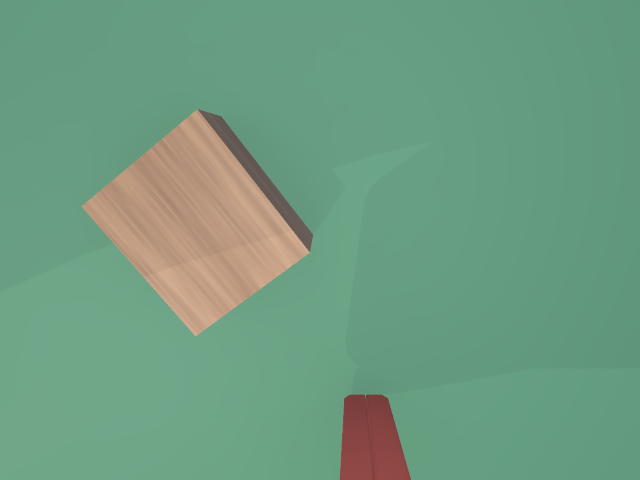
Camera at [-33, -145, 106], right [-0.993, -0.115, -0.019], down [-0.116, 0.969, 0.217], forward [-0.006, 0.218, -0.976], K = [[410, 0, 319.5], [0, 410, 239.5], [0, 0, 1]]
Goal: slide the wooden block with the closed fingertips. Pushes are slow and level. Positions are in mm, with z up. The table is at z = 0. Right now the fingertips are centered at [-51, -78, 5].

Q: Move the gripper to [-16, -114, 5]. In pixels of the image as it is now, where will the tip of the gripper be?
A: [249, 261]

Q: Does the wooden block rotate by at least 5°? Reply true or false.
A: false

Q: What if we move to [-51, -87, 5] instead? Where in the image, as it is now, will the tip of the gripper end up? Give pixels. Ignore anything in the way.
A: [369, 370]

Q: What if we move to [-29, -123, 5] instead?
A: [304, 232]
